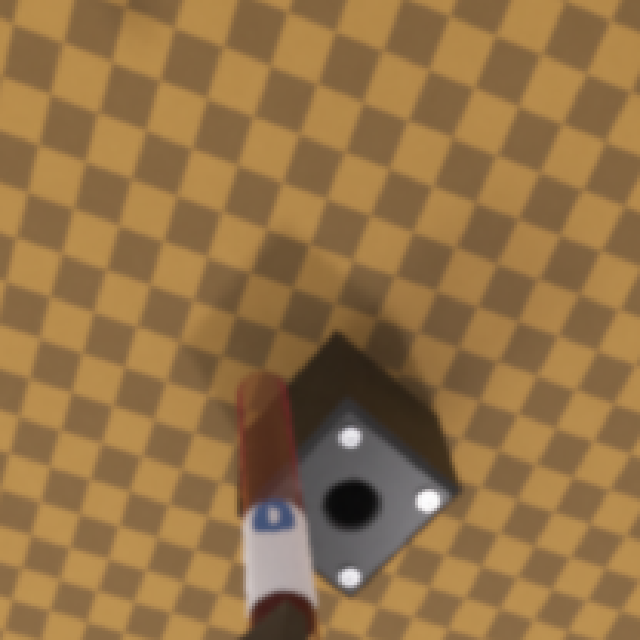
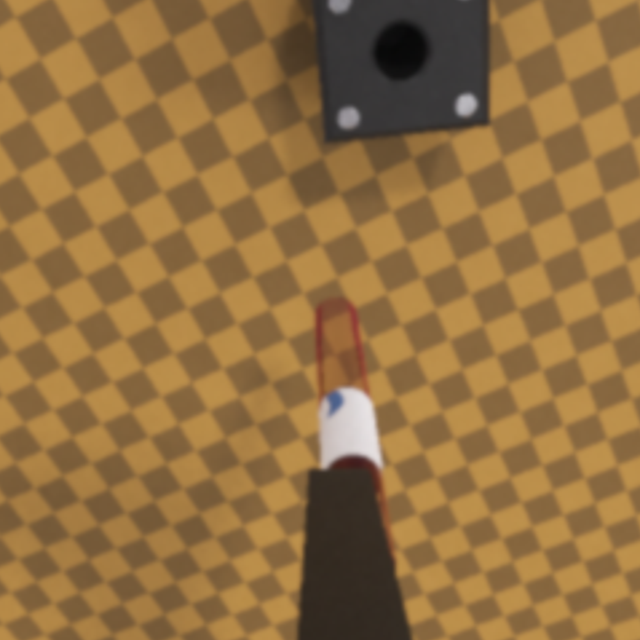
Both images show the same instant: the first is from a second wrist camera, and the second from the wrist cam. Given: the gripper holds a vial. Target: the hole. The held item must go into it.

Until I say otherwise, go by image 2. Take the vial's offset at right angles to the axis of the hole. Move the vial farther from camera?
No
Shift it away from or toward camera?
Toward
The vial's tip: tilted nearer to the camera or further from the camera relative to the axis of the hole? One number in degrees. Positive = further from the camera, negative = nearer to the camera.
3
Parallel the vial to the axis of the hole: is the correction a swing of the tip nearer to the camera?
Yes
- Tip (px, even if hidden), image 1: [261, 392]
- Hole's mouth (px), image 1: [351, 505]
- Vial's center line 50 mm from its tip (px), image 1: [276, 545]
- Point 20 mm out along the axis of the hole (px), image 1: [358, 551]
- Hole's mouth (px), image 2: [400, 53]
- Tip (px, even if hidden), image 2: [335, 315]
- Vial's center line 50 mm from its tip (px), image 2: [347, 426]
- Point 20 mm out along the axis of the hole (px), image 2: [409, 73]
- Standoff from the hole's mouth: 0.0360 m
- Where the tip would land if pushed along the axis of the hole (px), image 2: [330, 252]
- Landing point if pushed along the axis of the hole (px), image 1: [261, 323]
